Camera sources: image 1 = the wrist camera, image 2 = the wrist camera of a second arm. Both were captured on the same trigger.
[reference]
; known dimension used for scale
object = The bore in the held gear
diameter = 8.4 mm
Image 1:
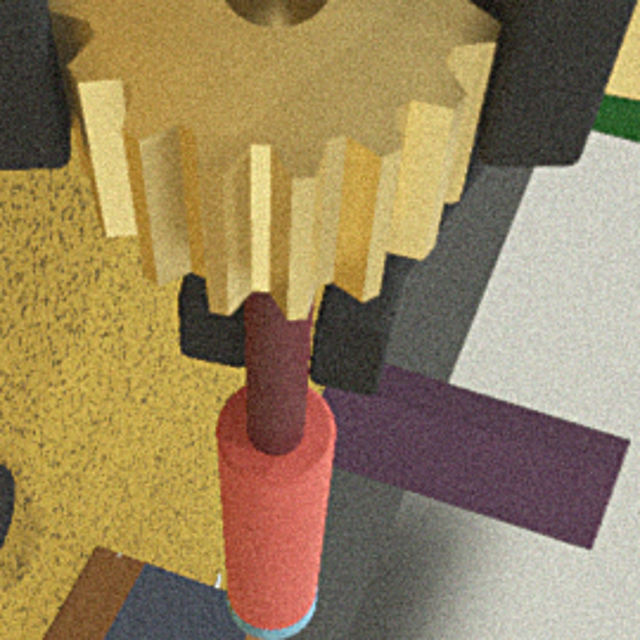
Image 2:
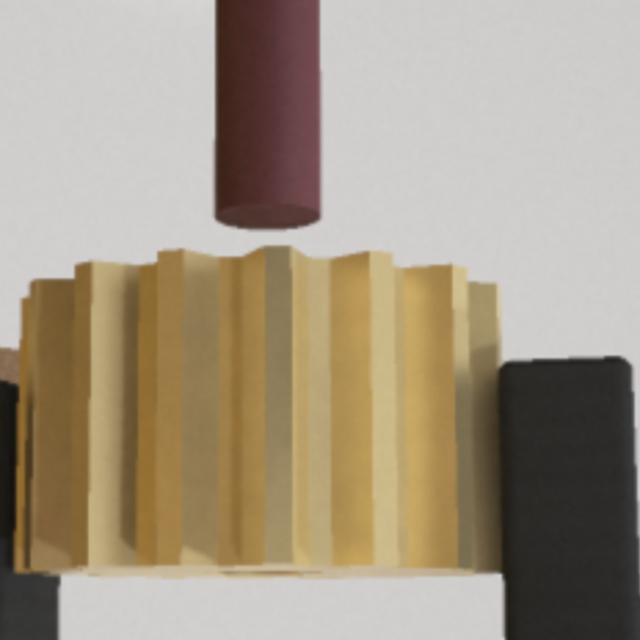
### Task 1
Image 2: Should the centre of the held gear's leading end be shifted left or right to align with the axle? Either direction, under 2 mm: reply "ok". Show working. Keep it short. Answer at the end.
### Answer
Leading end at (260, 302), axle at (268, 217)
Gap along the axis ≈ 5.6 mm
Pushed straight on, it lands at (260, 223)
Its miss has a component of 7.4 px left
Scale that way ≈ 14.29 px/mm
Offset = 7.4 / 14.29 = 0.5 mm
Answer: ok

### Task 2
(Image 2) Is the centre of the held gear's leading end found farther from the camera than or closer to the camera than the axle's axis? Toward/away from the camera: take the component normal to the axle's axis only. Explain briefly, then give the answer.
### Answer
Image 2: leading end at (260, 302), axle at (268, 217)
Image 1: leading end at (273, 146), axle at (282, 172)
Let g be the gap along the axis, d the offset away from image 2's camera, and s the offset to the right in image 2
s ≈ -0.5 mm
In image 2 it looks 5.9 mm out along the axis: 0.97 g + 0.25 d = 5.9
In image 1 it looks 2.0 mm out along the axis: 0.58 g - 0.8 d - 0.15 s = 2.0
Solving: g = 5.6 mm, d = 1.7 mm
Answer: Farther

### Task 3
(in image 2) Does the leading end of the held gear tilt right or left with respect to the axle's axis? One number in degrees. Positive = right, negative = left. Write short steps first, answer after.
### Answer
Leading end at (260, 302)
10 mm back along its center line: (261, 444)
If it were straight, that would be at (261, 444)
The difference has a component of 0.0 px right
At about 14.49 px/mm, that's 0.0 / 14.49 = 0.0 mm
Its back end leans asin(0.0 / 10) = 0° that way
Answer: 0
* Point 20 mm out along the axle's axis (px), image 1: (286, 7)
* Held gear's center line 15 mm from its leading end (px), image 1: (275, 18)
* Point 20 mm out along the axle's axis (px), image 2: (268, 505)
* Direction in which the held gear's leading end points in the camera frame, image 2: [0.00, -0.99, 0.15]
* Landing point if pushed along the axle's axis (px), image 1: (273, 187)
